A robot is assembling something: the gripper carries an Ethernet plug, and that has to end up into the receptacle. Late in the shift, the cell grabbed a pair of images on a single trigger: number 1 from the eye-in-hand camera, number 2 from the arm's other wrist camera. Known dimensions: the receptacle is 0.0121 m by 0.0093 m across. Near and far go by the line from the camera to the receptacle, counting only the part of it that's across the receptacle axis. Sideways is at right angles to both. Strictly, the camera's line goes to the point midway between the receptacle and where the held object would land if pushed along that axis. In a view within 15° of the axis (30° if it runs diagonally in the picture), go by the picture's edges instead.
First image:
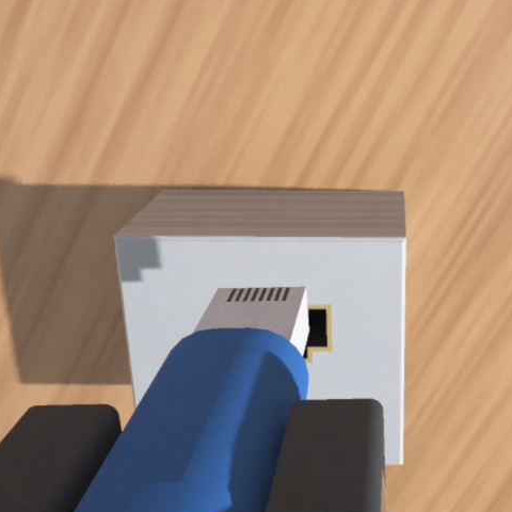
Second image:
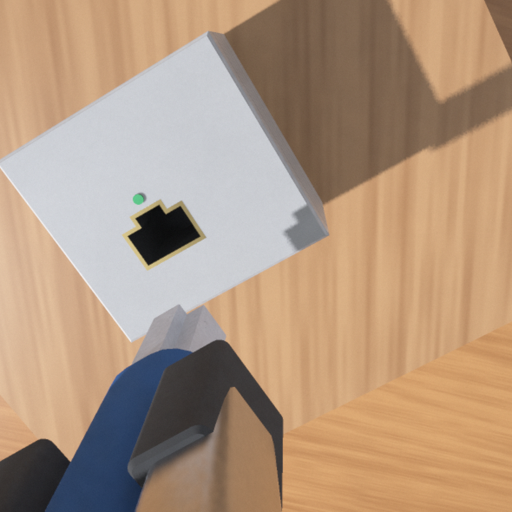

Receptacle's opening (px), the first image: (290, 328)
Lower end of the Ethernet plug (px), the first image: (264, 308)
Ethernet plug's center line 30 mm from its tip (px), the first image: (199, 474)
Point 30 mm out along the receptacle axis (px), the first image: (251, 458)
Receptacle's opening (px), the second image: (164, 236)
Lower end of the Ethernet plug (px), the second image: (186, 335)
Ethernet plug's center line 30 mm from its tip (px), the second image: (136, 476)
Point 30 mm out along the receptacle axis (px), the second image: (115, 311)
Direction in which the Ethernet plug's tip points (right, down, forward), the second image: [-0.01, -0.28, 0.96]
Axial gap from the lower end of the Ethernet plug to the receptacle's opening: 17 mm
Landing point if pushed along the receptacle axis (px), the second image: (202, 289)
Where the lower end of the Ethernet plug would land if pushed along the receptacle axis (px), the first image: (285, 254)

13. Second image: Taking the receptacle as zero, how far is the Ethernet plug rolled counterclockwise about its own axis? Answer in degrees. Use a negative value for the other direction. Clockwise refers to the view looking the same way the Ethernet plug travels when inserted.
2

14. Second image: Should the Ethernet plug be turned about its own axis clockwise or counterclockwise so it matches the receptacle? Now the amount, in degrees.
Clockwise, 2°

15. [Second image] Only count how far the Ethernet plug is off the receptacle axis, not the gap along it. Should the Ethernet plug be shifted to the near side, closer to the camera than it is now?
Yes

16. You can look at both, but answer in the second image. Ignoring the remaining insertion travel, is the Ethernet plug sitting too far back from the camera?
Yes.

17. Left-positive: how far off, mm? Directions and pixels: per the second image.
-11 mm

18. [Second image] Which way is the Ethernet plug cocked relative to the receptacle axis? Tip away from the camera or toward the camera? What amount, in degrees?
0°
